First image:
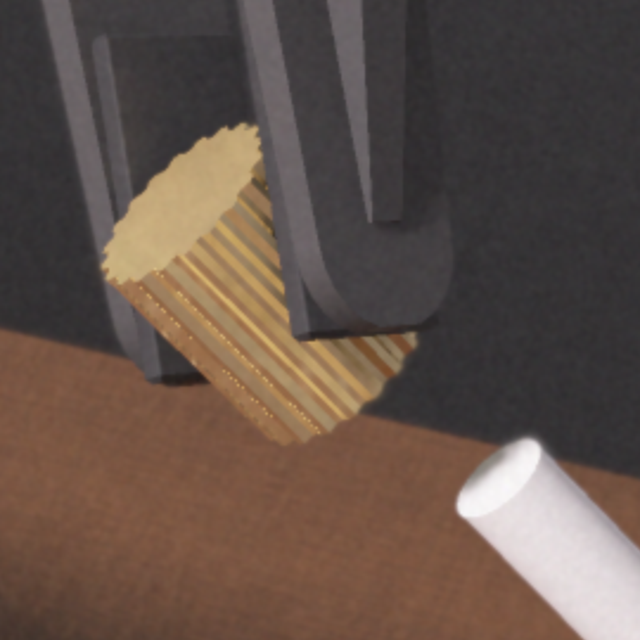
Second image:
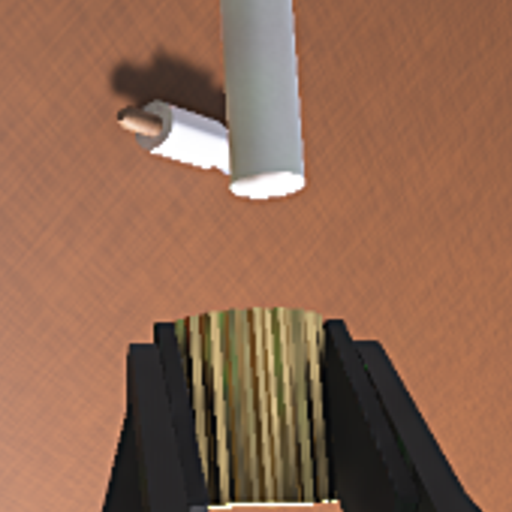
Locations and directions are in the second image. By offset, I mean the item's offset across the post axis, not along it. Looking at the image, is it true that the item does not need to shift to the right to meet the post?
No

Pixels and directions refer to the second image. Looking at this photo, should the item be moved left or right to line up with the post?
It should be moved right.

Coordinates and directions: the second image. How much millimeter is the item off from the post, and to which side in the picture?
3.4 mm to the left
